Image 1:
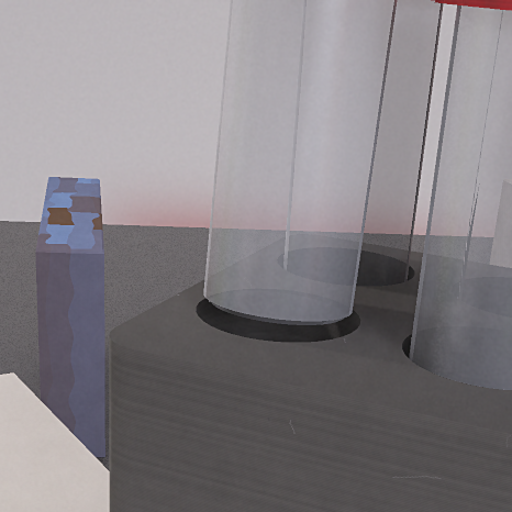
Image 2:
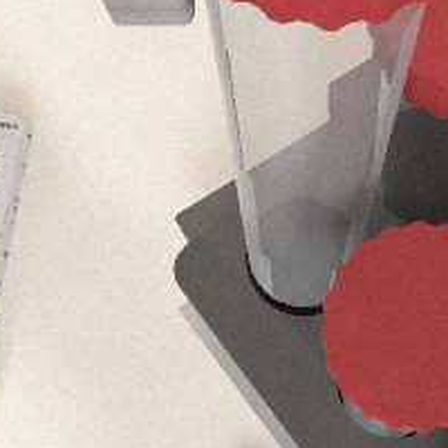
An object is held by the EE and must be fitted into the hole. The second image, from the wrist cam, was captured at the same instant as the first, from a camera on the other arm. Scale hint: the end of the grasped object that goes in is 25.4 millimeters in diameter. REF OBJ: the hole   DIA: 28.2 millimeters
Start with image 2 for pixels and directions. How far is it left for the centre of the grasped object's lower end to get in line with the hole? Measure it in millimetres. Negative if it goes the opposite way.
-0.2
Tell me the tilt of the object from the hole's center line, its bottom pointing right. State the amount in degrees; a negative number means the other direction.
-5
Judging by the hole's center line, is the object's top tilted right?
Yes
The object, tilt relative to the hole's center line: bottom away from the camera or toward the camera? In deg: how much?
Toward, 2 degrees
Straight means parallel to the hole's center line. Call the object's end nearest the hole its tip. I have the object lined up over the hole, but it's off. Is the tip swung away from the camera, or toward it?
Toward the camera.
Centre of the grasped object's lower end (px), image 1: [277, 306]
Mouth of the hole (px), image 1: [278, 313]
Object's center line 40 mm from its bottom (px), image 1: [306, 57]
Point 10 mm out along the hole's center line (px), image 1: [282, 256]
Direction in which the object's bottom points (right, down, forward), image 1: [-0.12, 0.93, 0.34]
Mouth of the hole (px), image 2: [304, 257]
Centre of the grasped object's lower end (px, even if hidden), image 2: [302, 255]
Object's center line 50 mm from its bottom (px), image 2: [308, 142]
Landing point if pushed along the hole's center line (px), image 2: [303, 256]
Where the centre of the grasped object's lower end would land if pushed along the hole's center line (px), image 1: [277, 313]
